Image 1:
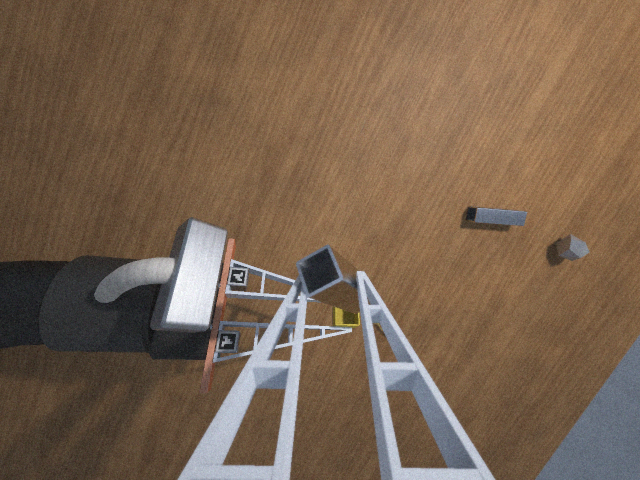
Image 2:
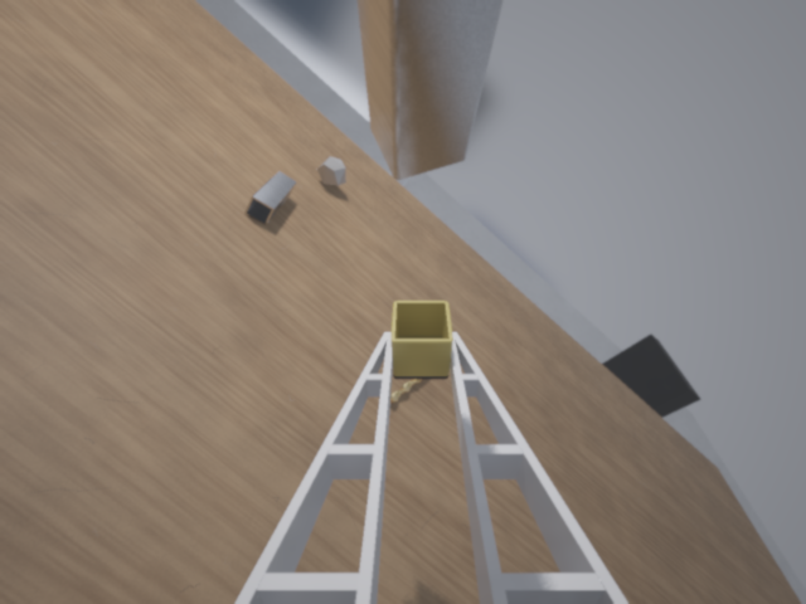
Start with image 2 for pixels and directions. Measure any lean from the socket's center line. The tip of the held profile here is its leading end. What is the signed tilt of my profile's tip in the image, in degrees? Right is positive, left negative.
-2°

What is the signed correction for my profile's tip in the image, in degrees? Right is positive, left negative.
2°

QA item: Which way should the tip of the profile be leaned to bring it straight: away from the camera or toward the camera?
The tip should be leaned 28° toward the camera.

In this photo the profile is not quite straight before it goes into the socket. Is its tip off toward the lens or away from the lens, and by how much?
Away from the lens, 28°

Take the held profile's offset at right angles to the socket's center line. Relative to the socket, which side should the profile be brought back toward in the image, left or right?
Right

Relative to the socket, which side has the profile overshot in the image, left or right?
Left

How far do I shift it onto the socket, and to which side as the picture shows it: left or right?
2.3 mm to the right

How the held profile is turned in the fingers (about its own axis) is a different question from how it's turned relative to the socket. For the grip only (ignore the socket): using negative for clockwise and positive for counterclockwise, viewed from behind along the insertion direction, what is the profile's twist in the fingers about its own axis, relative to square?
23°

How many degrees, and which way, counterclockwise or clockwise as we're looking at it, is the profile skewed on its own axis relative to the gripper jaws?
23 degrees counterclockwise

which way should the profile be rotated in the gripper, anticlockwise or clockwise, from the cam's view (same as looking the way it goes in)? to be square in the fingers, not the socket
clockwise

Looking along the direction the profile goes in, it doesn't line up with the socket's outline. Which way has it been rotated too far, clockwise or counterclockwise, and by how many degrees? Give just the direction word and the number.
counterclockwise 22
